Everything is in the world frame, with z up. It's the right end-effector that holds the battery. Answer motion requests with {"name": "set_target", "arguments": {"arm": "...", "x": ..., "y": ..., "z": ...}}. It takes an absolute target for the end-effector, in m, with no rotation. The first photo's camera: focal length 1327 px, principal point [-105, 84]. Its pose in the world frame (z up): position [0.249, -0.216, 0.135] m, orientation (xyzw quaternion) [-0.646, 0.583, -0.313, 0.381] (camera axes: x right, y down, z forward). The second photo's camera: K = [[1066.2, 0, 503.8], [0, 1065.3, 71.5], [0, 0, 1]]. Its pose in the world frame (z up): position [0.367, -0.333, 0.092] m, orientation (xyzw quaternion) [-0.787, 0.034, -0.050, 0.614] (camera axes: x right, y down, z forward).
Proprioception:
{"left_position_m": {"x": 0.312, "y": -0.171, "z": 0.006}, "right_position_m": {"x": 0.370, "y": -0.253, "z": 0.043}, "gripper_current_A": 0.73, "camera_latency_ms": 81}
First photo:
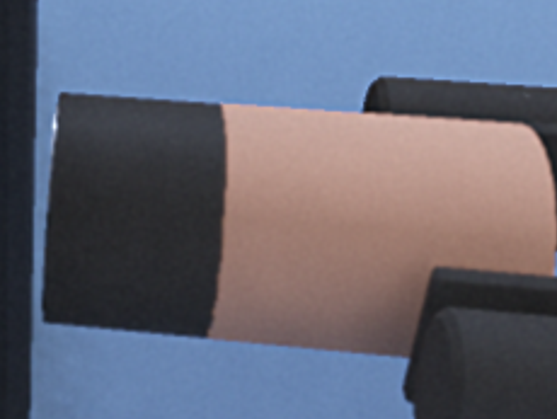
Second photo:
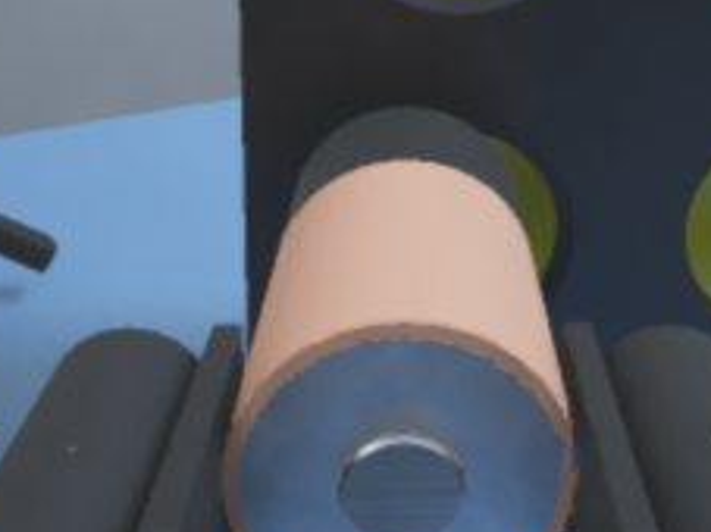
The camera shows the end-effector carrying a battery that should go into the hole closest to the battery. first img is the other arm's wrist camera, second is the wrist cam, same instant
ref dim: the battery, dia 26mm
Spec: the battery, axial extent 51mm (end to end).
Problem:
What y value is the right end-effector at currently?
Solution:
-0.253 m
